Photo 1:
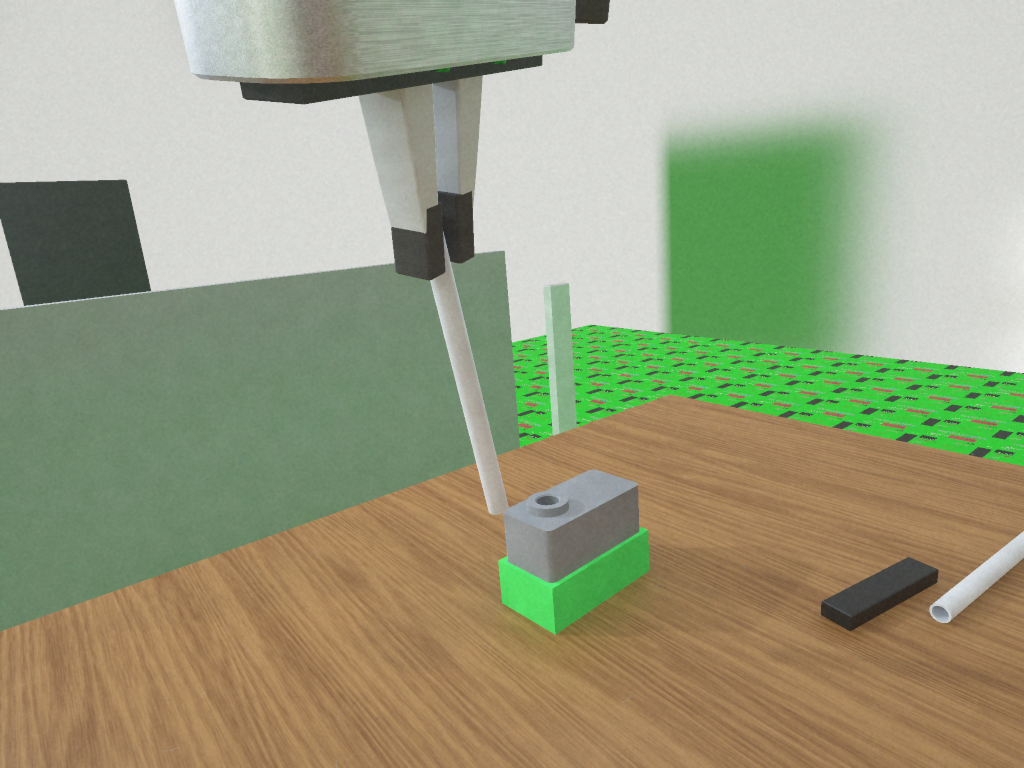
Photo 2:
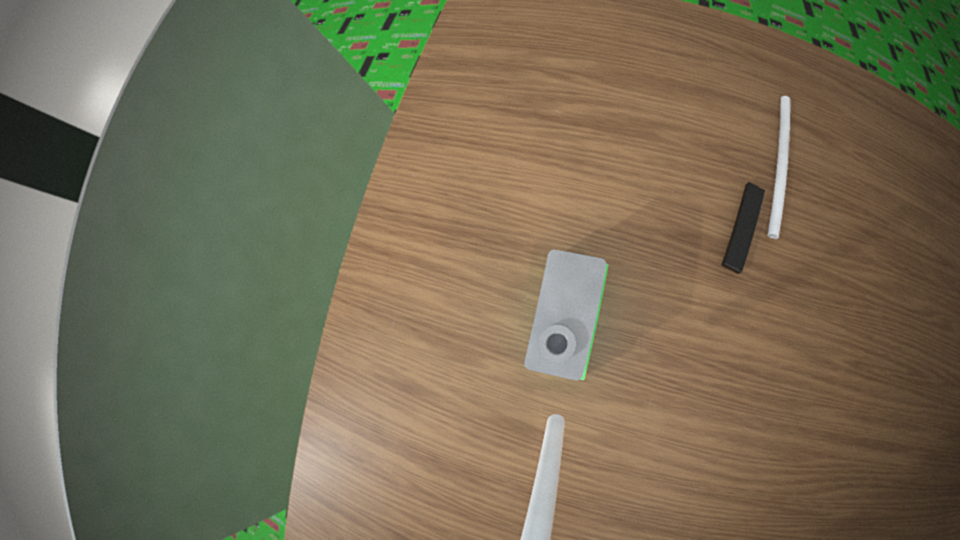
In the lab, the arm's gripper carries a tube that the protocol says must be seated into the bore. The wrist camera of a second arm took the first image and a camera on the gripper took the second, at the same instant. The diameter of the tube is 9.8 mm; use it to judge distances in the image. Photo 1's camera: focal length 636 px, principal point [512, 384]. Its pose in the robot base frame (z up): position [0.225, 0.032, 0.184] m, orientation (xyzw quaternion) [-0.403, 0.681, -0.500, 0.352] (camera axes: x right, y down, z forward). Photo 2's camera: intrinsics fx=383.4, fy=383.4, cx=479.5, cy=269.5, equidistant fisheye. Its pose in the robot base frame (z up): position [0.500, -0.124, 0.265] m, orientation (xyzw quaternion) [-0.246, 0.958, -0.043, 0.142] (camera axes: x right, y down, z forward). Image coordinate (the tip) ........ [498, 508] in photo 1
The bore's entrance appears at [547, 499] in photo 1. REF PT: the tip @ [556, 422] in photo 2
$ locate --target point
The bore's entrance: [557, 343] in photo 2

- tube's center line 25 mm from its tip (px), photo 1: [487, 464]
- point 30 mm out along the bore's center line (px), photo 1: [544, 447]
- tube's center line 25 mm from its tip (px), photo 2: [552, 442]
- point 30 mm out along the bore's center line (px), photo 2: [554, 345]
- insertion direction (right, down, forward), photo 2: [0.25, 0.15, 0.96]
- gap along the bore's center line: 14.2 mm
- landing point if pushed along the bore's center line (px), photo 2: [557, 416]
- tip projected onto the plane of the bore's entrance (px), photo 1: [500, 535]

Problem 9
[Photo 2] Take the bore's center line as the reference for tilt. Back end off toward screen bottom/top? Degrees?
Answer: Toward screen bottom, 12°

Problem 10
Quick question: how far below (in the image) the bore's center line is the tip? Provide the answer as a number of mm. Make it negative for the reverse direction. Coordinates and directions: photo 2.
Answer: 44.0
